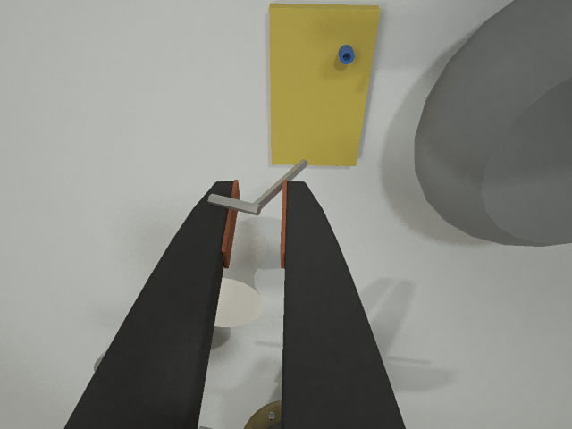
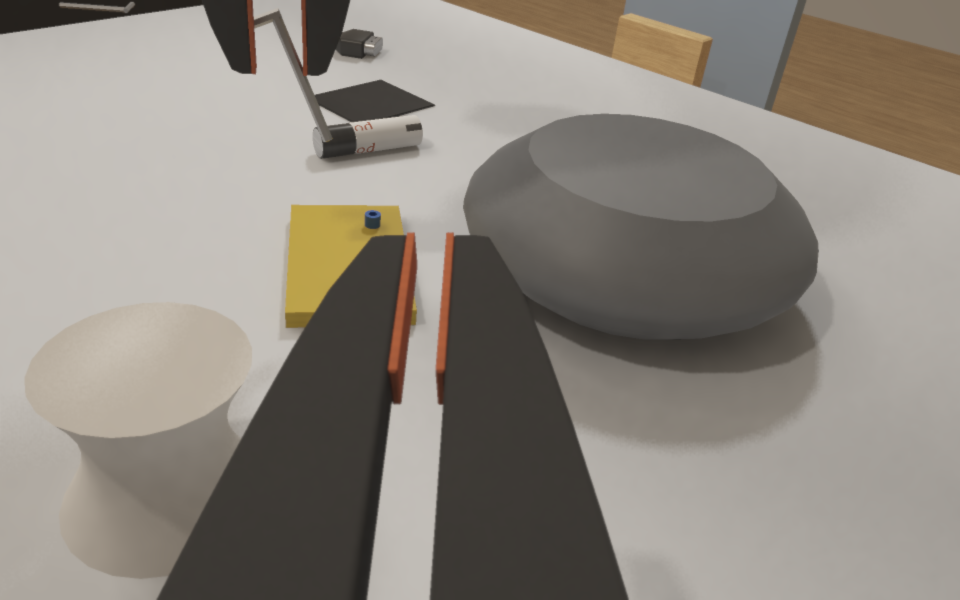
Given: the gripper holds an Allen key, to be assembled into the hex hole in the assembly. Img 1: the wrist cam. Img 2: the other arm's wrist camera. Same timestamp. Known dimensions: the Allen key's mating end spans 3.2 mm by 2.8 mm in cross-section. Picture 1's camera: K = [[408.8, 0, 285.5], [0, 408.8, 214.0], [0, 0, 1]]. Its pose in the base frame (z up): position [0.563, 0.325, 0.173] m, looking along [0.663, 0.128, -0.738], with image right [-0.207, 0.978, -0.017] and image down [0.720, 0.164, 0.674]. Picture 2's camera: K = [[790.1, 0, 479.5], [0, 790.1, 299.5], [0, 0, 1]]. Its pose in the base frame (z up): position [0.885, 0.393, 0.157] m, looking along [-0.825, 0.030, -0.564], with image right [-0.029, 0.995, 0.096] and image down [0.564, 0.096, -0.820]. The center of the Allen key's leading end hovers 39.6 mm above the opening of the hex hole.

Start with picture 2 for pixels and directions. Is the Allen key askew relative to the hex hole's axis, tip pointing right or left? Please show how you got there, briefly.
Tip at (328, 140)
30 mm back along its center line: (289, 49)
If it were straight, that would be at (327, 47)
The difference has a component of 38.6 px left
At about 3.35 px/mm, that's 38.6 / 3.35 = 11.5 mm
Its back end leans asin(11.5 / 30) = 23° that way, so its tip points right
So: Right
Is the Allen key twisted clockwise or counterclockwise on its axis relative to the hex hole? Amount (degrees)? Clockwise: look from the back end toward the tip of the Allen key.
Hard to tell from this view: probably between 24 degrees clockwise and 5 degrees counterclockwise. A closer look or another angle would help.
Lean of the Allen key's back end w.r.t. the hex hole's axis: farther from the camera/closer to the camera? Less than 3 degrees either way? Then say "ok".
Farther
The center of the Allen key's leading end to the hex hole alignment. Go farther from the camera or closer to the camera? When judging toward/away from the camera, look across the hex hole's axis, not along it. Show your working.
Picture 2: tip at (328, 140), hex hole at (372, 213)
Picture 1: tip at (304, 162), hex hole at (346, 56)
Let g be the gap along the axis, d the offset away from picture 2's camera, and s the offset to the right in picture 2
s ≈ -15.5 mm
In picture 2 it looks 23.0 mm out along the axis: 0.88 g + 0.48 d + 0.01 s = 23.0
In picture 1 it looks 30.4 mm out along the axis: 0.38 g - 0.86 d + 0.34 s = 30.4
Solving: g = 39.4 mm, d = -24.1 mm
So: Farther
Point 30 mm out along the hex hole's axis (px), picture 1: (355, 91)
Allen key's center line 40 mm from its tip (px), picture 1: (254, 208)
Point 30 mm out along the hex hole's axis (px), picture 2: (374, 140)
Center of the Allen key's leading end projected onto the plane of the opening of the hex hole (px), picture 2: (329, 245)
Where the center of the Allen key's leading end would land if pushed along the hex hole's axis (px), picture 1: (303, 109)
